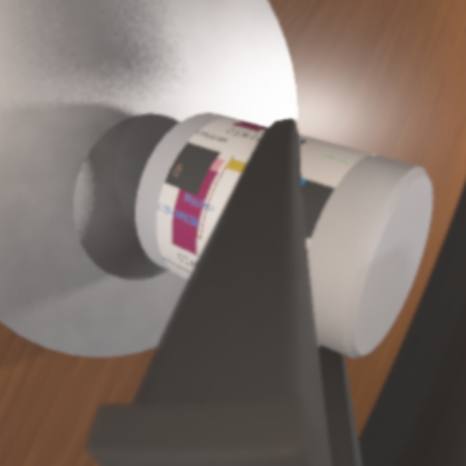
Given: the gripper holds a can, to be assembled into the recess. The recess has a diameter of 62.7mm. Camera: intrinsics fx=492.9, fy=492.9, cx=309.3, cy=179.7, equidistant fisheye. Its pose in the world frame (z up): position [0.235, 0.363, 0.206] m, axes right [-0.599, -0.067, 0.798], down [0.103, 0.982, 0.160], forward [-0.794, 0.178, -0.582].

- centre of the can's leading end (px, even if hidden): (193, 191)
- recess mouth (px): (149, 198)
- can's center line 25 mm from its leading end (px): (248, 212)
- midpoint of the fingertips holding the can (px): (309, 228)
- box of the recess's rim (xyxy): [73, 113, 211, 280]
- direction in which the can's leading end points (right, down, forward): [-0.85, -0.27, 0.45]
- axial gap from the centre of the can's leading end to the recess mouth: 14.3 mm
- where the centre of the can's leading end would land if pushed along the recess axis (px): (169, 184)
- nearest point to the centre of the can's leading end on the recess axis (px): (172, 206)

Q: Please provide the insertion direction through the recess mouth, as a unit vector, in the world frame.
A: [0.00, 0.00, -1.00]

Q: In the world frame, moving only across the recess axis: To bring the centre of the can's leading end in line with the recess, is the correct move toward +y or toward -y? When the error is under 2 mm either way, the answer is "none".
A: +y

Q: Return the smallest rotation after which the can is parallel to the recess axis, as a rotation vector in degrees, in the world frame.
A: [7, 7, 0]

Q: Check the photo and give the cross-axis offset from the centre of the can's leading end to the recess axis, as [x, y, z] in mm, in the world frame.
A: [9.5, 4.4, 0.0]

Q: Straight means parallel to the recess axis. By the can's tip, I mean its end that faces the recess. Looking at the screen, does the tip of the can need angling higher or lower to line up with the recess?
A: Lower

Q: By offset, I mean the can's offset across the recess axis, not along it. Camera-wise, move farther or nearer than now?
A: Nearer

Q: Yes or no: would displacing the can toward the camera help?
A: Yes

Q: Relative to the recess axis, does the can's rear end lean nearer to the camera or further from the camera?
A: further

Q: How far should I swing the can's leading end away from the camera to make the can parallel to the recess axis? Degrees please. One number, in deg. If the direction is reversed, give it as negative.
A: 9
